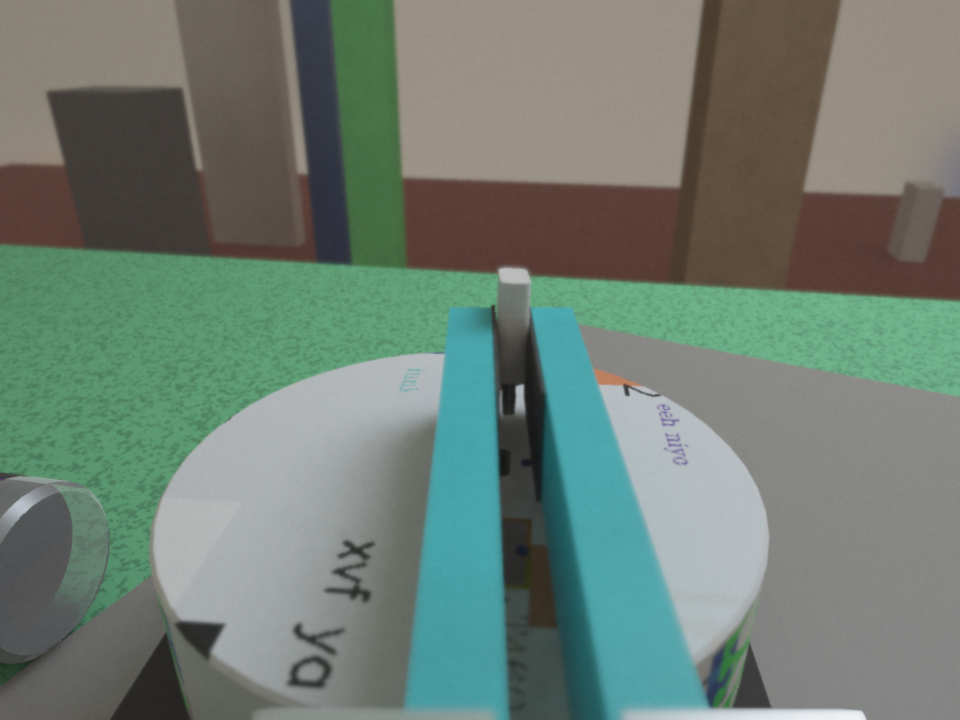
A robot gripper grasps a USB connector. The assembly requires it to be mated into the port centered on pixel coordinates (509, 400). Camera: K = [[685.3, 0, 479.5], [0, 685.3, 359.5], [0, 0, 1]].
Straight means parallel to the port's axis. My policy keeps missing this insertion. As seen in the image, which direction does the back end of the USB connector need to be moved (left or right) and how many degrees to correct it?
Left, 2 degrees
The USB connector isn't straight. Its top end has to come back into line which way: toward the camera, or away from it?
toward
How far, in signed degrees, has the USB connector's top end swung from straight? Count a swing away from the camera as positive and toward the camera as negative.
+7°
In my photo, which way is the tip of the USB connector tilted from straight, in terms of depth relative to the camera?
Toward the camera
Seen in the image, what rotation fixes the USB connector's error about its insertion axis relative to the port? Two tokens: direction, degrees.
clockwise 5
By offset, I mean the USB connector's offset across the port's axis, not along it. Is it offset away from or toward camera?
Toward
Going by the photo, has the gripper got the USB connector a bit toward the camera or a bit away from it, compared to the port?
A bit toward the camera, 8.3 mm.
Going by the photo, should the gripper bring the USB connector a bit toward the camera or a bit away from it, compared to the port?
A bit away from the camera, 8.3 mm.
